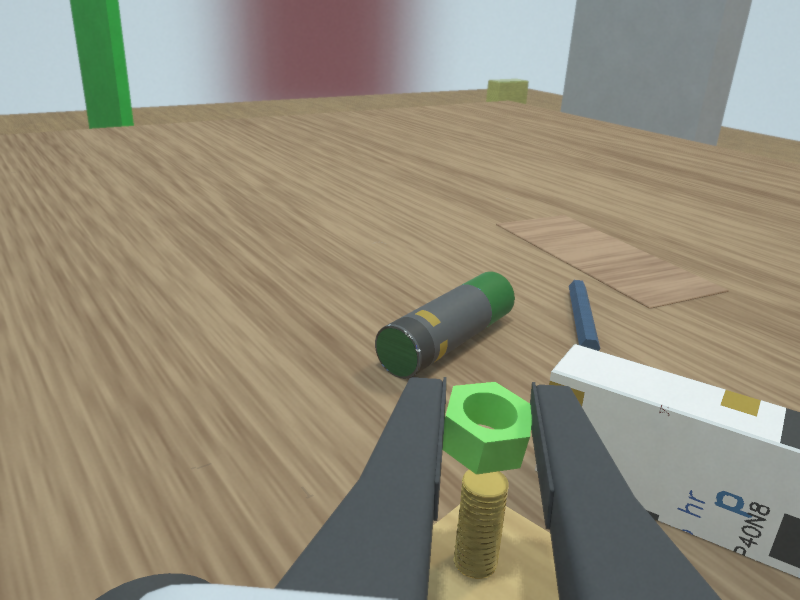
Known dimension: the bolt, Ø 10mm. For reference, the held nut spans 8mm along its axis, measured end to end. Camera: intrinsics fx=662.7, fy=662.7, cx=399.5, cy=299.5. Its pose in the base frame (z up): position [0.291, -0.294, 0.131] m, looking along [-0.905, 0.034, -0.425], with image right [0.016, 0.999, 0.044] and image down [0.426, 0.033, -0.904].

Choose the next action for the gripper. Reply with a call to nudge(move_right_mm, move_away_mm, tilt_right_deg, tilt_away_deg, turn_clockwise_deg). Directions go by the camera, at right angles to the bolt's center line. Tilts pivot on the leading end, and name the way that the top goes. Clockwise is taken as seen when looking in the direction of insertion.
nudge(1.7, 3.2, -6, 5, 0)
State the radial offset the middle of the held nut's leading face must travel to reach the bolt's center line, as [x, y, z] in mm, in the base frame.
[-2.8, 2.3, 0.0]
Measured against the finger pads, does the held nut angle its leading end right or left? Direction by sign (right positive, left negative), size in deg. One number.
-8
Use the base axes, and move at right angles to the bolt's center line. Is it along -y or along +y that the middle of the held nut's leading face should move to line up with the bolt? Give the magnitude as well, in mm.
2.3 mm +y
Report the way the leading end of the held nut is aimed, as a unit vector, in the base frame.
[-0.11, -0.08, -0.99]
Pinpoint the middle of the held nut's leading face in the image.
(481, 442)
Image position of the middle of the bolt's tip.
(485, 480)
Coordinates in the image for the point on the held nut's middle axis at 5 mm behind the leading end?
(486, 423)
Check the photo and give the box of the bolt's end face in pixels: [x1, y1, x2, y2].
[462, 465, 508, 495]
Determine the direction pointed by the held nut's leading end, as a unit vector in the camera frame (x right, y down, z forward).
[-0.13, 0.84, 0.52]
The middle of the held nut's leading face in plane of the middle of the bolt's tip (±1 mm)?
No
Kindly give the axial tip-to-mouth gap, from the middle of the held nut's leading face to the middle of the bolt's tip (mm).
11.8
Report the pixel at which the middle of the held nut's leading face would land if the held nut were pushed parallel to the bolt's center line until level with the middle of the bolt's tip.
(476, 489)
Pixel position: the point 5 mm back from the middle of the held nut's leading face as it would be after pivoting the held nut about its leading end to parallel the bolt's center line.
(484, 421)
